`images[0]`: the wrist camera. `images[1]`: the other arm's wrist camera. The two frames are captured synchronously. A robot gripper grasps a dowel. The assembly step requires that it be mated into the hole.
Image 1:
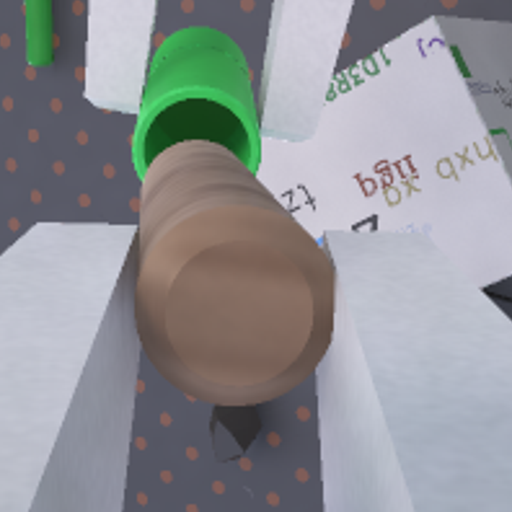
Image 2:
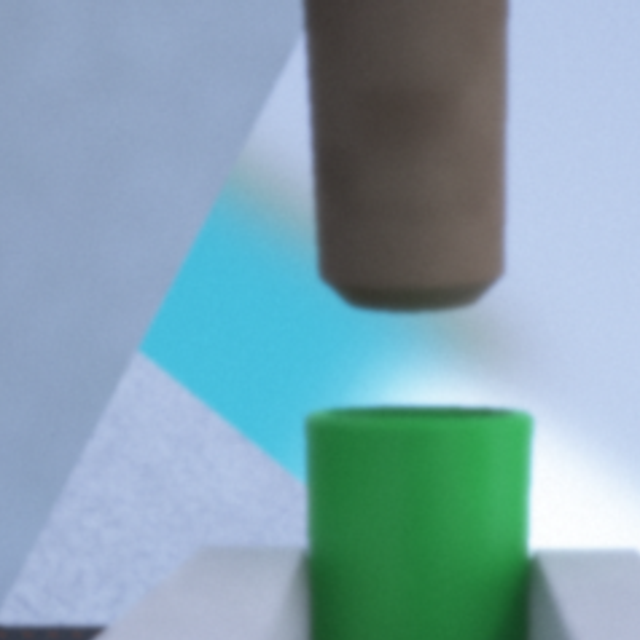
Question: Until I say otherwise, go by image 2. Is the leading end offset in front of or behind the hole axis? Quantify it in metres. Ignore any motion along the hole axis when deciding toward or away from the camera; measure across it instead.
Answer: Behind, 0.0029 m
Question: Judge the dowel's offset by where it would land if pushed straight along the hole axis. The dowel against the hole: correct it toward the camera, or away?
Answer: toward the camera
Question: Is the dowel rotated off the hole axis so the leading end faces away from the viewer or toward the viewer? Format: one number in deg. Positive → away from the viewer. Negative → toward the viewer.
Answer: +11
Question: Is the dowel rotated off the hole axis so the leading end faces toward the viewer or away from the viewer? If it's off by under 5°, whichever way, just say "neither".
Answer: Away
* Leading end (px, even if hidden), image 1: (196, 194)
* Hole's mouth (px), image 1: (197, 151)
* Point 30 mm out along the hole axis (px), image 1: (194, 238)
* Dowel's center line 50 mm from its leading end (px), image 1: (227, 281)
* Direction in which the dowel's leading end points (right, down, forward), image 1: [-0.08, -0.25, 0.96]
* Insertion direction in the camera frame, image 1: [-0.03, -0.42, 0.91]
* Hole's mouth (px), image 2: (419, 411)
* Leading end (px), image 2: (412, 300)
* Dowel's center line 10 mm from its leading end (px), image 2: (408, 132)
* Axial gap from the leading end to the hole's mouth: 0.0068 m
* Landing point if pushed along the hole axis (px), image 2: (412, 408)
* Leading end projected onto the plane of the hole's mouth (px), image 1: (196, 177)
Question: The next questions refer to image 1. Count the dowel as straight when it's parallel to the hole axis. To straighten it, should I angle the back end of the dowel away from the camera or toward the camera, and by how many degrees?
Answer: Away from the camera, 10 degrees
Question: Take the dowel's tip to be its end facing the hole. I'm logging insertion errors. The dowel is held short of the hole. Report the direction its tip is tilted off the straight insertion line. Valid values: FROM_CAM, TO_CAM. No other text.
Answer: FROM_CAM
